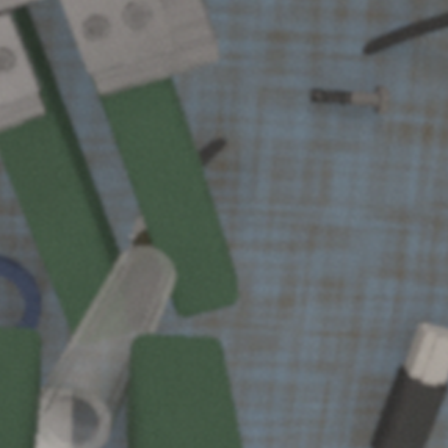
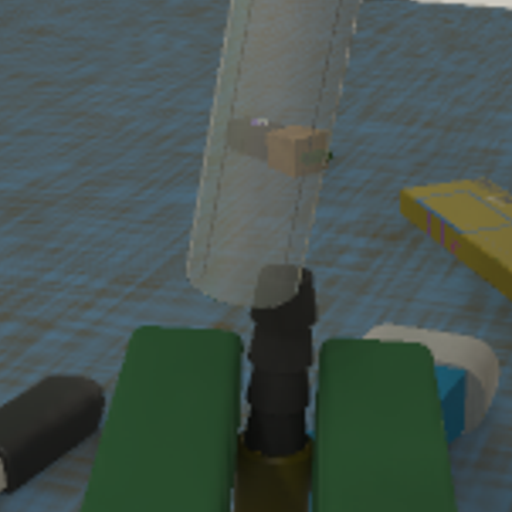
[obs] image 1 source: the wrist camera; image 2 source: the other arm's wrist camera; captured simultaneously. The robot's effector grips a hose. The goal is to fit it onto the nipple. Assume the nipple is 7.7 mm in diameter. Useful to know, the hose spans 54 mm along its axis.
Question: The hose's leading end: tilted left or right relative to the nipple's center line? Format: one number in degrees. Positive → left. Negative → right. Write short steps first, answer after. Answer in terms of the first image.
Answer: Leading end at (145, 273)
50 mm back along its center line: (78, 405)
If it were straight, that would be at (126, 413)
The difference has a component of 48.4 px left
At about 6.92 px/mm, that's 48.4 / 6.92 = 7.0 mm
Its tail end leans asin(7.0 / 50) = 8° that way, so its leading end points right
Final answer: -8
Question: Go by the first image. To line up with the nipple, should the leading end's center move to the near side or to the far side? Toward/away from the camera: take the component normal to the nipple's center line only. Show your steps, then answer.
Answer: The first image: leading end at (145, 273), nipple at (142, 319)
The second image: leading end at (241, 280), nipple at (286, 274)
Let g be the gap along the axis, d the offset away from the first image's camera, and s the offset to the right in the first image
s ≈ -0.5 mm
In the first image it looks -8.6 mm out along the axis: 0.45 g + 0.89 d = -8.6
In the second image it looks -0.9 mm out along the axis: 0.92 g + 0.36 d + 0.17 s = -0.9
Solving: g = 3.6 mm, d = -11.5 mm
Final answer: far side
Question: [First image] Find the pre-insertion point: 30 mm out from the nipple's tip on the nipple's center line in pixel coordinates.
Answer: (131, 397)
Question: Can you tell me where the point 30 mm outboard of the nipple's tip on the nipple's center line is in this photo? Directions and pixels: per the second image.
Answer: (303, 7)
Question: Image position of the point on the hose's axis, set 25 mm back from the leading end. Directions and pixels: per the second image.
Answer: (286, 47)
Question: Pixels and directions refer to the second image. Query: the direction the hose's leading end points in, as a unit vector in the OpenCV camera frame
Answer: [-0.18, 0.78, 0.60]
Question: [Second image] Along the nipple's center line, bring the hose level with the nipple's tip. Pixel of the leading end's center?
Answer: (240, 312)
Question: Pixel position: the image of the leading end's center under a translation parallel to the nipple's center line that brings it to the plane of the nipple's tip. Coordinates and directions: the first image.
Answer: (146, 266)
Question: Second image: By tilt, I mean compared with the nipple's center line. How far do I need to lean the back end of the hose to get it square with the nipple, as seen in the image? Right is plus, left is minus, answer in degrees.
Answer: -7°
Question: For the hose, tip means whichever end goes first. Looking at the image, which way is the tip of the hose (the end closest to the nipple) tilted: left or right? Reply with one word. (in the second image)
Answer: left
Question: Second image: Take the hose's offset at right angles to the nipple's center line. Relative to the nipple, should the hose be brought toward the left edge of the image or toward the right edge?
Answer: It should be brought toward the right edge.
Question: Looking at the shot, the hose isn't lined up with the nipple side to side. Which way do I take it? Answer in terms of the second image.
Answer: Right
